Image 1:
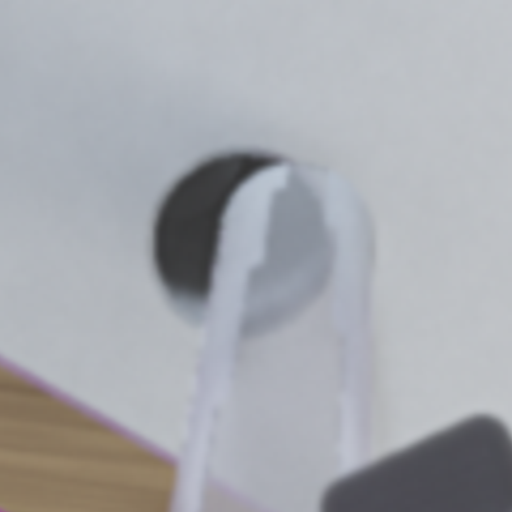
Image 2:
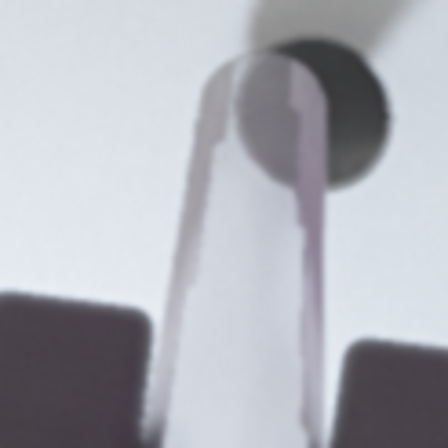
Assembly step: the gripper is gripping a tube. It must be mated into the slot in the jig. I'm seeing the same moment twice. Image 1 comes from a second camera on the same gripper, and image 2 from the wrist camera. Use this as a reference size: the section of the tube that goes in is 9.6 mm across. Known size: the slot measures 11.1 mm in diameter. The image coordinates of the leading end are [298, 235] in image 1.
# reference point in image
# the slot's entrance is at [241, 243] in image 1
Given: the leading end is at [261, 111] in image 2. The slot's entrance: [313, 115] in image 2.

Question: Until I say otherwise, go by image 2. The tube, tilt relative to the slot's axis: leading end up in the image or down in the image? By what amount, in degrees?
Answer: up, 1 degree
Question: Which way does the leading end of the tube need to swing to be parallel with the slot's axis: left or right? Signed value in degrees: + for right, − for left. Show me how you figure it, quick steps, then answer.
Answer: Leading end at [261, 111]
50 mm back along its center line: [239, 375]
If it were straight, that would be at [59, 347]
The difference has a component of 176.0 px right
At about 17.37 px/mm, that's 176.0 / 17.37 = 10.1 mm
Its tail end leans asin(10.1 / 50) = 12° that way, so its leading end points left
Answer: 12
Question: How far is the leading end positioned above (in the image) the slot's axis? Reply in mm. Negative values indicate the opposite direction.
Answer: 0.9
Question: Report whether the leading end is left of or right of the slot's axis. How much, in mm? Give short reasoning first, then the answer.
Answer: Leading end at [261, 111], slot at [313, 115]
Gap along the axis ≈ 3.2 mm
Pushed straight in, it lands at [271, 100]
Its miss has a component of 41.9 px left
Scale that way ≈ 13.25 px/mm
Offset = 41.9 / 13.25 = 3.2 mm
Answer: left, 3.2 mm
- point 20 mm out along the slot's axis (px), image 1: [289, 308]
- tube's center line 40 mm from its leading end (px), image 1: [276, 458]
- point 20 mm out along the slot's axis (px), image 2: [251, 194]
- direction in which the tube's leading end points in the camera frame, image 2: [0.04, -0.41, 0.91]
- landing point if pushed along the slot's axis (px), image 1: [290, 225]
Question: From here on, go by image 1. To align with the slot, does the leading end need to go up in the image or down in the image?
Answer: down
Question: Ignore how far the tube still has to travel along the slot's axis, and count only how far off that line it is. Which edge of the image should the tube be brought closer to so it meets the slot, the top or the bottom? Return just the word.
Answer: bottom
